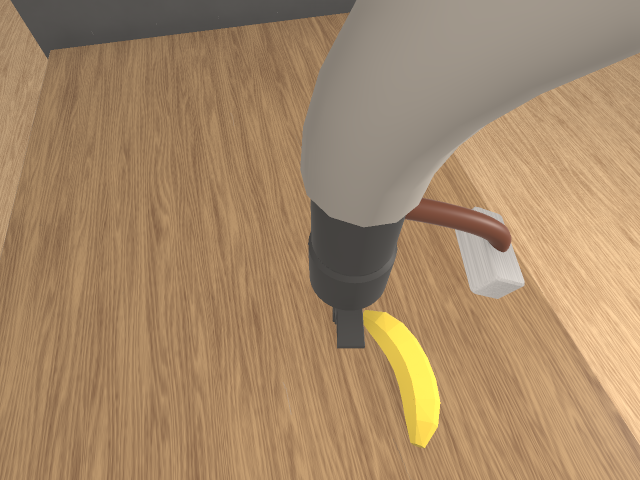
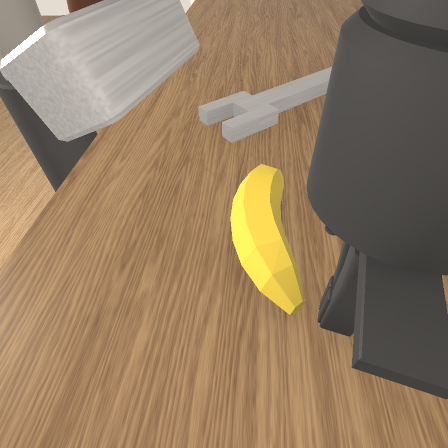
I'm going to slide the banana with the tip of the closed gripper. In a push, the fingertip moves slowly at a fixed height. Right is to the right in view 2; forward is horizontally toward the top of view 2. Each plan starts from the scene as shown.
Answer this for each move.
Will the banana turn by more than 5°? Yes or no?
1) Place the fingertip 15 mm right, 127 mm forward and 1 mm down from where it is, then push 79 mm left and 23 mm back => Yes
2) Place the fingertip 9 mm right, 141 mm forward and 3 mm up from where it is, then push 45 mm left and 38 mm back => Yes
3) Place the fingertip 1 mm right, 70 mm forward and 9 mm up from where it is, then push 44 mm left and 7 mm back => Yes
